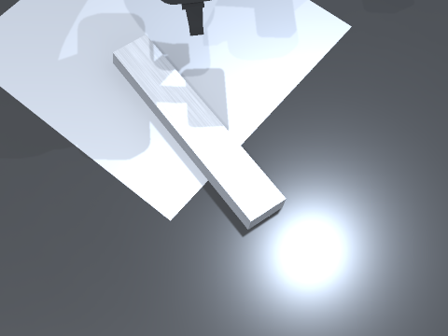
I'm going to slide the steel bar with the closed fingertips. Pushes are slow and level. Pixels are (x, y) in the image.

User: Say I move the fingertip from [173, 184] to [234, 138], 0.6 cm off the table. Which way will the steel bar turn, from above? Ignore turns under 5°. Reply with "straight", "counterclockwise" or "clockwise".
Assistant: counterclockwise
